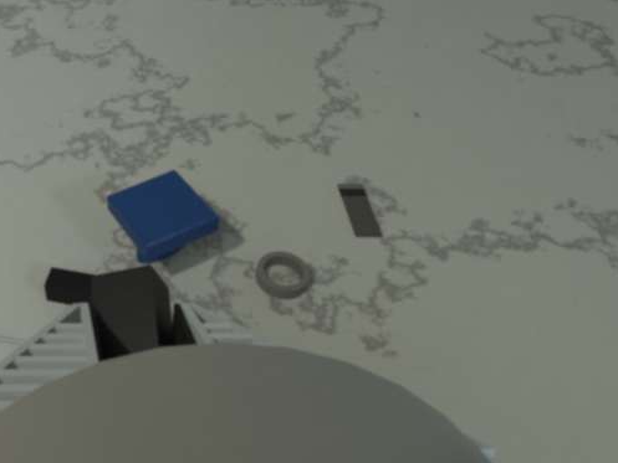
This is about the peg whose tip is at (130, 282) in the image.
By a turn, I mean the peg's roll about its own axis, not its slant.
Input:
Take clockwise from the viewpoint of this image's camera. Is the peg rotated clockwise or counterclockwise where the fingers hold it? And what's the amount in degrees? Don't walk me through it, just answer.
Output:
counterclockwise, 25°
